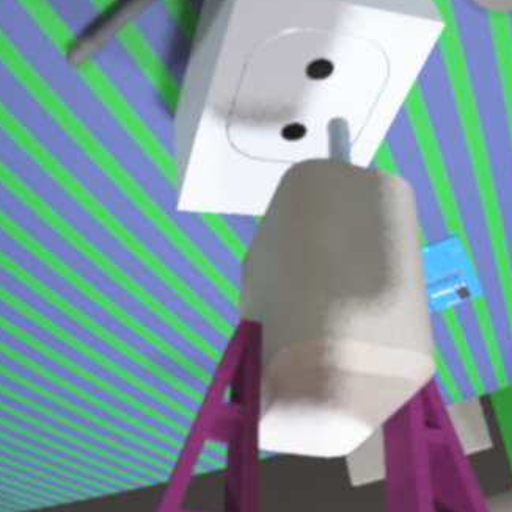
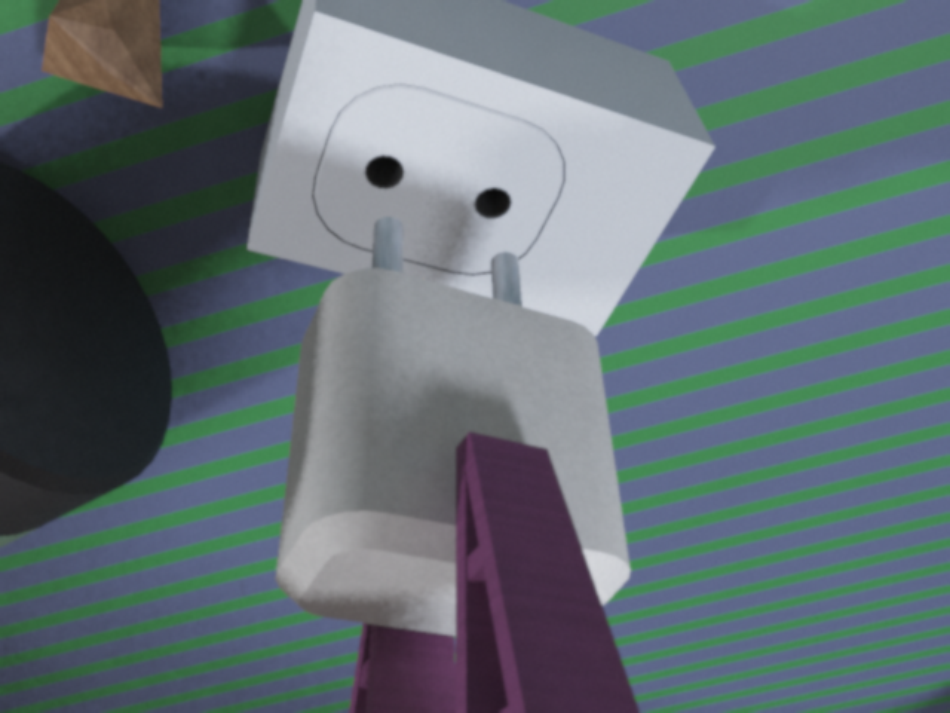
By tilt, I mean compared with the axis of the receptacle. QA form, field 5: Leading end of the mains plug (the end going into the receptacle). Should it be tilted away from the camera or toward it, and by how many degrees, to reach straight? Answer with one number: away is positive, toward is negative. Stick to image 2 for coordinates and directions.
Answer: 9°
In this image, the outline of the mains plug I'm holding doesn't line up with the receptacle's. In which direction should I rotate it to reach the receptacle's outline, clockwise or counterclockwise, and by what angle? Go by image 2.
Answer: Counterclockwise, 2°.
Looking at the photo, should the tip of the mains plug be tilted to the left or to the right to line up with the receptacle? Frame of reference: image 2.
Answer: To the left.
